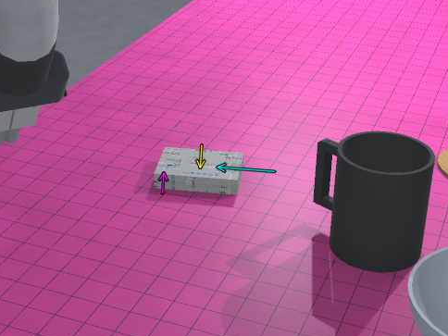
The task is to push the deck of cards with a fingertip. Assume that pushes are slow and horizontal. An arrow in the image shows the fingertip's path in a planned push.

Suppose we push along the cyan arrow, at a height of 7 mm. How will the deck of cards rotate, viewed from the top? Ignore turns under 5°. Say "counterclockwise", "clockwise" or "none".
counterclockwise
